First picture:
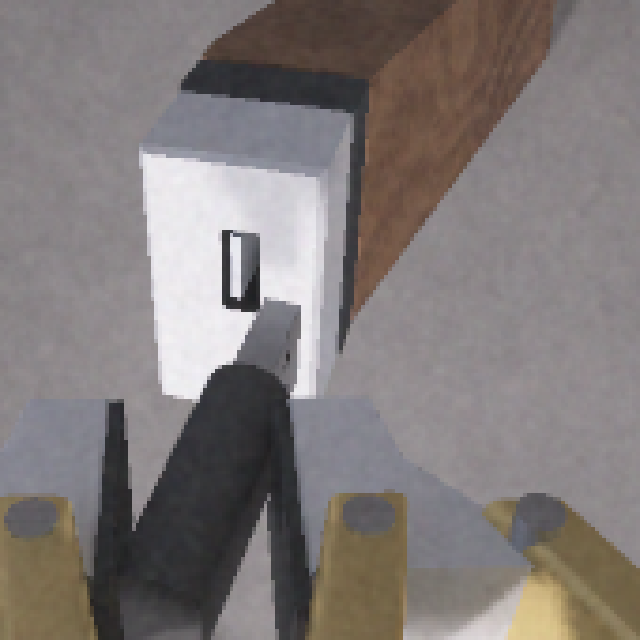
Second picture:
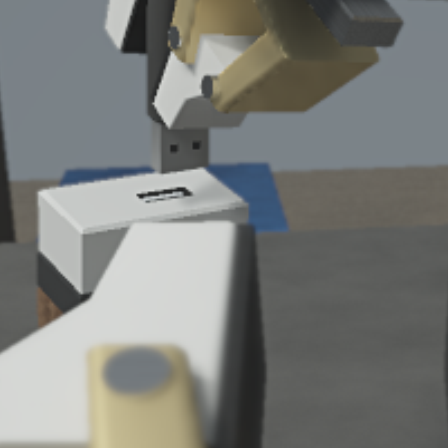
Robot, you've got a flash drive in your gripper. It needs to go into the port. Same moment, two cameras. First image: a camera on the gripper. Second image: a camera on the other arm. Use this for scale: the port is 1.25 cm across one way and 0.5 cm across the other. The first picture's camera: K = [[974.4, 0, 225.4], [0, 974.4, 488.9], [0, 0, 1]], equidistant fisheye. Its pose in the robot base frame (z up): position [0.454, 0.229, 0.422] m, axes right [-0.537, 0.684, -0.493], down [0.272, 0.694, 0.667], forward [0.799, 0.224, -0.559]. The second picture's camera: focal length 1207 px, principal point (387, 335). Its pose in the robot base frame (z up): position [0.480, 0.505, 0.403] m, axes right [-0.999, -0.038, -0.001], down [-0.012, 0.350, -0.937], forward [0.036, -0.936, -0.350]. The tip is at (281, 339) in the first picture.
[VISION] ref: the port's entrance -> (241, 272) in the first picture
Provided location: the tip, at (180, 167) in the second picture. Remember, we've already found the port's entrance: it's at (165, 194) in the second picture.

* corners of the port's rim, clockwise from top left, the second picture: (135, 194), (184, 186), (194, 194), (145, 203)
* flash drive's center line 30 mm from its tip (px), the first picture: (193, 538)
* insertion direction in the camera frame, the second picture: [-0.13, 0.85, 0.50]
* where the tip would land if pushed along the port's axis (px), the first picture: (302, 288)
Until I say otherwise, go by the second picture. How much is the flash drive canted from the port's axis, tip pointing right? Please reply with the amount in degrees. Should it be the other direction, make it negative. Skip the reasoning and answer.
2
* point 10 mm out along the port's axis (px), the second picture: (166, 154)
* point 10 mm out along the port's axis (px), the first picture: (217, 321)
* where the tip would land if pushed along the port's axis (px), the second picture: (178, 209)
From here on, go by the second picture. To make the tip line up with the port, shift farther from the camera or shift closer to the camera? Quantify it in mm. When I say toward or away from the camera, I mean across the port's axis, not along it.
farther, 7.3 mm
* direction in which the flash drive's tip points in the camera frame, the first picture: [0.32, -0.74, 0.60]
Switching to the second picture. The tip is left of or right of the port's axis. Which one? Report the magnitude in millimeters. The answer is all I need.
right, 3.0 mm
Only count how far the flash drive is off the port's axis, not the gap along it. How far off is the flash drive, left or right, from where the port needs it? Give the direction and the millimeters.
3.0 mm right
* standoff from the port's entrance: 10.1 mm
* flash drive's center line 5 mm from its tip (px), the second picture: (180, 146)
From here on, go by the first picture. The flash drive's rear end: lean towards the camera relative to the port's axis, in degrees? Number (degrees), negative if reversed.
-2
